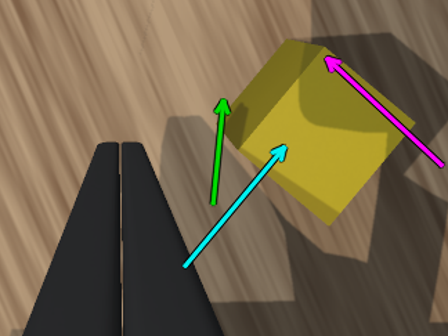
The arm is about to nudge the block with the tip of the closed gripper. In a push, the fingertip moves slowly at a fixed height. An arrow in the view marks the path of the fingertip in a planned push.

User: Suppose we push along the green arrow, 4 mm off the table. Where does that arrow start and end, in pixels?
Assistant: From (213, 203) to (223, 101)

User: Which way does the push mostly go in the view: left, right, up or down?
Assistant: up

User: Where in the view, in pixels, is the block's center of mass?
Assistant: (305, 123)

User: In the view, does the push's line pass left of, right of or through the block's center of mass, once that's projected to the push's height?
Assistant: Left of it

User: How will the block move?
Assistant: It slides, and turns clockwise by about 25° (seen from above).
